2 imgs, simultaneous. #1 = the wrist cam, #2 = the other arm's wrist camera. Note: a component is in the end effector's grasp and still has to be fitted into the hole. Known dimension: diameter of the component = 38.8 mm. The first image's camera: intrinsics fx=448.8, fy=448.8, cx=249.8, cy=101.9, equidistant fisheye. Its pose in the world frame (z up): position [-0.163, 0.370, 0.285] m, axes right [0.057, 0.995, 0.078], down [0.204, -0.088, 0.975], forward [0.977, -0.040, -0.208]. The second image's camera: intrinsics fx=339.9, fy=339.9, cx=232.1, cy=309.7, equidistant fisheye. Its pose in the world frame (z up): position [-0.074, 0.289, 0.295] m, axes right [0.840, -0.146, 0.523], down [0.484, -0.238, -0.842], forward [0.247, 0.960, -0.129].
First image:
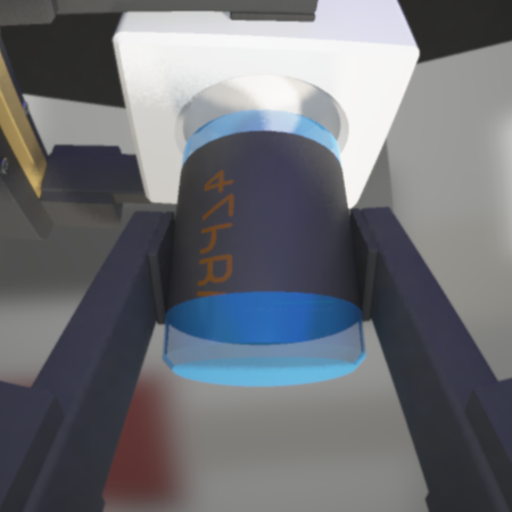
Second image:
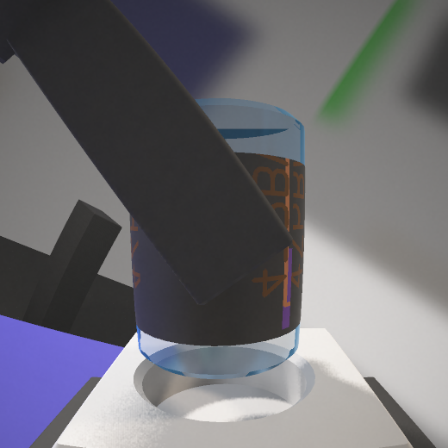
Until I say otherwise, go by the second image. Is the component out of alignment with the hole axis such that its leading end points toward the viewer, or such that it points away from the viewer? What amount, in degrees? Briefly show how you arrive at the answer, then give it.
If it were straight, the component would be seen about 68° from end-on
It's seen about 68° from end-on
Its back end leans 68 - 68 = 0°
Final answer: 0 deg
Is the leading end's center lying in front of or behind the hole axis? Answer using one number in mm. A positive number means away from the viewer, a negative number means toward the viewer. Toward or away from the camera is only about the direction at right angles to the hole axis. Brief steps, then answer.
The second image: leading end at x=218, y=346, hole at x=224, y=370
The first image: leading end at x=261, y=156, hole at x=262, y=139
Let g be the gap along the axis, d the offset away from the second image's camera, and s the offset to the right in the second image
s ≈ -1.3 mm
In the second image it looks 5.9 mm out along the axis: 0.9 g + 0.44 d = 5.9
In the first image it looks -0.2 mm across the axis (right is positive): 1.0 d - 0.05 s = -0.2
Solving: g = 6.7 mm, d = -0.3 mm
Final answer: -0.3
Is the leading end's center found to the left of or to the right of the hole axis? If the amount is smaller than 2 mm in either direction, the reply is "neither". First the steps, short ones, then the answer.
Leading end at x=218, y=346, hole at x=224, y=370
Gap along the axis ≈ 6.8 mm
Pushed straight in, it lands at x=219, y=370
Its miss has a component of 5.1 px to the left
Scale that way ≈ 3.96 px/mm
Offset = 5.1 / 3.96 = 1.3 mm
Final answer: neither
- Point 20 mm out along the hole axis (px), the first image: x=263, y=205
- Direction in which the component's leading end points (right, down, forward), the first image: [0.00, -0.72, 0.70]
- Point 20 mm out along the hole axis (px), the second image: x=223, y=293
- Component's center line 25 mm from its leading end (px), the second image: x=217, y=243
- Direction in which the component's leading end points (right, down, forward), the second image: [0.00, 0.96, 0.28]
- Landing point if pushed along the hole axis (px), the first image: x=261, y=136
